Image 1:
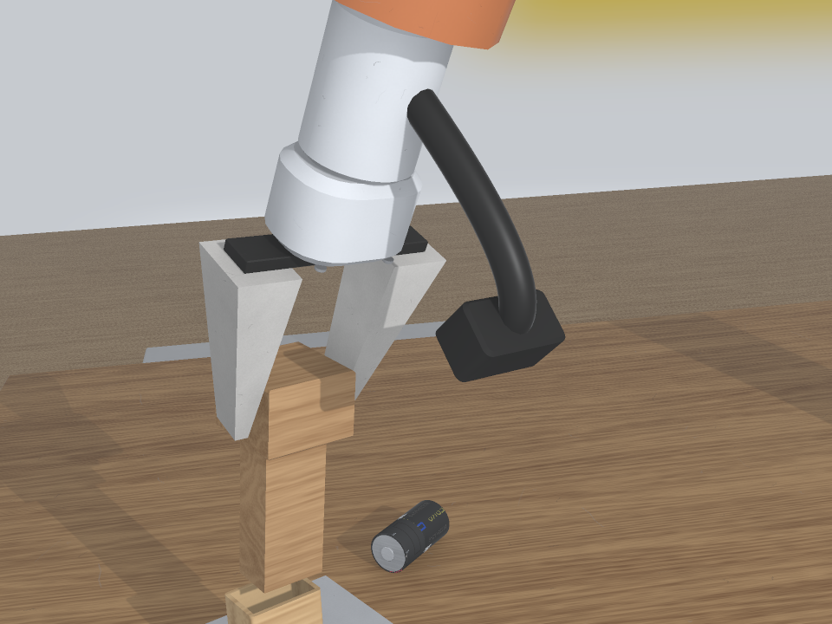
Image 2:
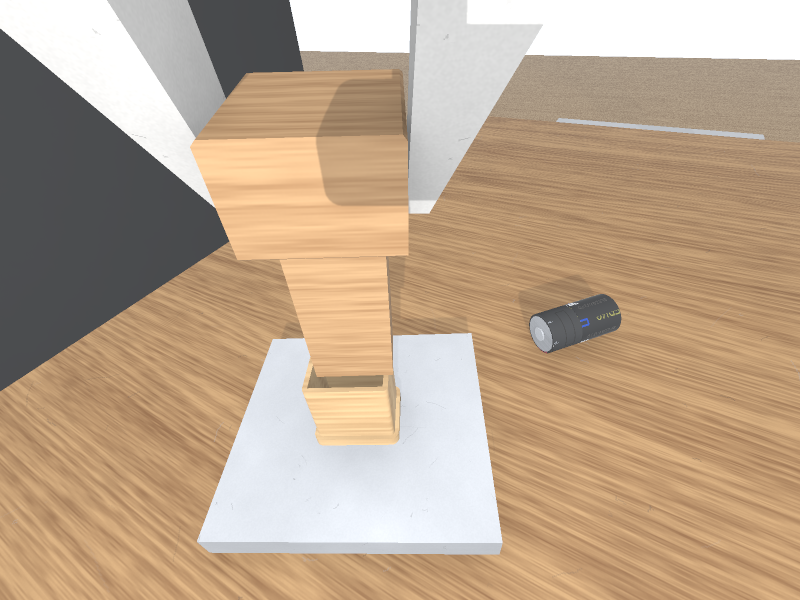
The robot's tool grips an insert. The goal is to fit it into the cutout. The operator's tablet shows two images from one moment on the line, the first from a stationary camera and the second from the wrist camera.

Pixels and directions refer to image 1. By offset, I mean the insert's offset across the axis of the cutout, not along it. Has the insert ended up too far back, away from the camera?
Yes
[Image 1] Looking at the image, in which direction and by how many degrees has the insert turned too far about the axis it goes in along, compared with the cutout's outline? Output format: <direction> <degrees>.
counterclockwise 3
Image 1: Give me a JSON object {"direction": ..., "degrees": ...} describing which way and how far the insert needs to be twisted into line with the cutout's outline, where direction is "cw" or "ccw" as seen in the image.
{"direction": "cw", "degrees": 3}
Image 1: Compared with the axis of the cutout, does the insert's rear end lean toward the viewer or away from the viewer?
toward
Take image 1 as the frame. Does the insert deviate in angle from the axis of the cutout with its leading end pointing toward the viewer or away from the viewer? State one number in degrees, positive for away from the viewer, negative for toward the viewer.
+3
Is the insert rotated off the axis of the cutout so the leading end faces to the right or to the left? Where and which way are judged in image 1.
left
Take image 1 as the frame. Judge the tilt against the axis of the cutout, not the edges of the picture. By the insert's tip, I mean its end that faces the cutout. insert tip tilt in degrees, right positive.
-5
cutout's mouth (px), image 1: (272, 591)
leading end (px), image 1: (280, 572)
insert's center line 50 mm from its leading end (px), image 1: (282, 479)
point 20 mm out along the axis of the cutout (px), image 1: (269, 554)
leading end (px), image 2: (356, 354)
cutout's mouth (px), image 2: (348, 366)
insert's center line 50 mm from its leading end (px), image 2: (342, 272)
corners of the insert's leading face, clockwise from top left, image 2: (322, 336), (392, 334), (393, 374), (316, 376)
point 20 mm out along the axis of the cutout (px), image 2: (340, 337)
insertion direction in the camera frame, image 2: [0.07, 0.75, 0.66]
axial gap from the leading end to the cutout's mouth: 8.6 mm
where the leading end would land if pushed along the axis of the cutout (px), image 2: (359, 366)
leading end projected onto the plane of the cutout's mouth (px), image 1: (282, 587)
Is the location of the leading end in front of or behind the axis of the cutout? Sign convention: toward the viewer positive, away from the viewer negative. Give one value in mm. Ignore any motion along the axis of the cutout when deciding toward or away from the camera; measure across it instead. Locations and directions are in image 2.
+1.8
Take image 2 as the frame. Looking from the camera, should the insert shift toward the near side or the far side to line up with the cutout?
Far side
